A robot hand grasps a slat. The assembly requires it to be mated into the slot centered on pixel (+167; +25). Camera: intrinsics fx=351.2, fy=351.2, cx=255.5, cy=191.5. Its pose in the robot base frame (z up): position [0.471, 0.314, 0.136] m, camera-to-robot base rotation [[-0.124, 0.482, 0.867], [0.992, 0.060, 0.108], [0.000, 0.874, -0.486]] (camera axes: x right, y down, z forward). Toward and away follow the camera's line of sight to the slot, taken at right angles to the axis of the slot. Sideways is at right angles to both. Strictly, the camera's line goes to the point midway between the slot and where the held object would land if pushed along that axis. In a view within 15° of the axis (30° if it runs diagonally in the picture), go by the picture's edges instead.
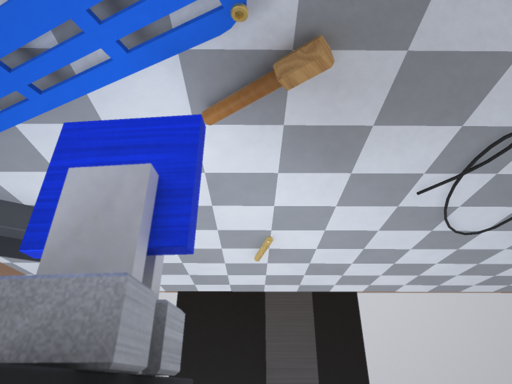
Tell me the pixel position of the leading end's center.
(135, 124)
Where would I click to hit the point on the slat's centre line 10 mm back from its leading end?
(129, 149)
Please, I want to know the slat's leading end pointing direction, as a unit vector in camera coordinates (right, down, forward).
[0.01, -0.87, 0.49]
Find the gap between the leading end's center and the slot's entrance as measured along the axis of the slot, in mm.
44.3 mm
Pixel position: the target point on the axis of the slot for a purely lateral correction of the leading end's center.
(149, 116)
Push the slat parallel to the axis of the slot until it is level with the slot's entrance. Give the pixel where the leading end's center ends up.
(154, 34)
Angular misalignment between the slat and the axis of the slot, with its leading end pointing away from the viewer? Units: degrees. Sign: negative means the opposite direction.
0
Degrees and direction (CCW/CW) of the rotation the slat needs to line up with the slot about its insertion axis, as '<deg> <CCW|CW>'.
20 CCW
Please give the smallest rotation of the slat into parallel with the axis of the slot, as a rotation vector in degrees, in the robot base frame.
[0, 0, 0]
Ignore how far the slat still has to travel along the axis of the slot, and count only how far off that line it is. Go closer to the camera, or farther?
Closer.
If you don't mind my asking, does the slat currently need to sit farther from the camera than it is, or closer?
closer
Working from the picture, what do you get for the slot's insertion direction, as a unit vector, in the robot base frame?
[0.00, 0.00, -1.00]
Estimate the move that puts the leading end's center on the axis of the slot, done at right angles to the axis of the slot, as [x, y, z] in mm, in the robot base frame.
[-4.5, 5.1, 0.0]
